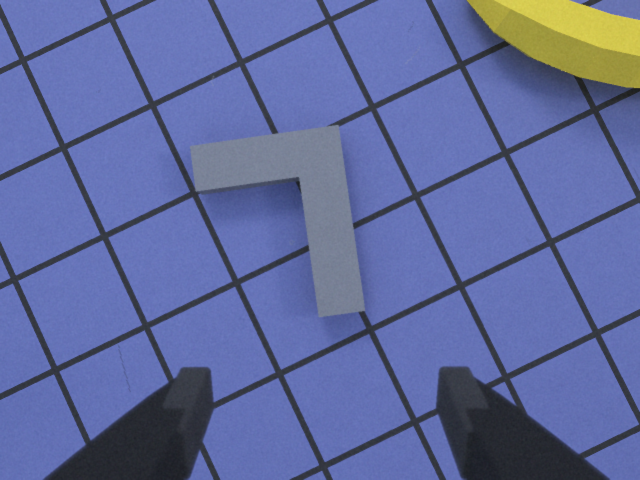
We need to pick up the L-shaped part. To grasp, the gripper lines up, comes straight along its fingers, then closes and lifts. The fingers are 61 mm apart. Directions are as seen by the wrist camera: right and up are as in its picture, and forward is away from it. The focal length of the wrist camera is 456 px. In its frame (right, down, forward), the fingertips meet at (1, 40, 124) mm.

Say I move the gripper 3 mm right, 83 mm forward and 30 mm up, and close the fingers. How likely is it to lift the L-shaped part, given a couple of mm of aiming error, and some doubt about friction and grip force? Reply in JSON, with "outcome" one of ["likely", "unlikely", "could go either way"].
{"outcome": "could go either way"}

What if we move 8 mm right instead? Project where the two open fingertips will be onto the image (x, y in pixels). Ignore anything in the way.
(240, 388) and (465, 388)

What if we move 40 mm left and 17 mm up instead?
(67, 327) and (290, 326)

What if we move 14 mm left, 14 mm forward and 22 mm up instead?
(176, 302) and (378, 301)

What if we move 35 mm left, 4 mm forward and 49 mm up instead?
(91, 209) and (308, 208)
